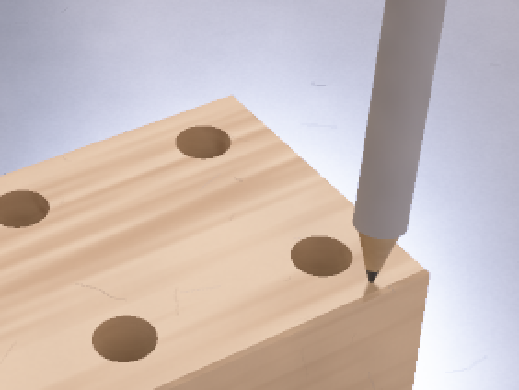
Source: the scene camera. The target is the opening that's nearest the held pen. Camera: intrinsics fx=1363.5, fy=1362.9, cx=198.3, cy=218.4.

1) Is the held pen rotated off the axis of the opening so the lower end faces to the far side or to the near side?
near side

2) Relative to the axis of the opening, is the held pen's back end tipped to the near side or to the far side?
far side

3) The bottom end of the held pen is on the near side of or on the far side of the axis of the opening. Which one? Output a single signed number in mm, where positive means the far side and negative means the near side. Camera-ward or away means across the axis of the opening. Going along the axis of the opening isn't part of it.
-5

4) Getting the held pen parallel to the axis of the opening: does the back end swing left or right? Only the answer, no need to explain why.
left

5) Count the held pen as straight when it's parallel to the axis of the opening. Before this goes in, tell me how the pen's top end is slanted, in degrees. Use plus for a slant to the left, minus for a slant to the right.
-2°
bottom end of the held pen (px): (370, 281)
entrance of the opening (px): (321, 255)
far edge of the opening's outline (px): (323, 236)
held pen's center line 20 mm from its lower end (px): (390, 160)
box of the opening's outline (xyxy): [290, 236, 352, 276]
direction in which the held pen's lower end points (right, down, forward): [-0.07, 0.85, 0.51]
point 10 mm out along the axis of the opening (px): (325, 203)
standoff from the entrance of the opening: 0 mm
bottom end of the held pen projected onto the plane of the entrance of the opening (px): (370, 282)
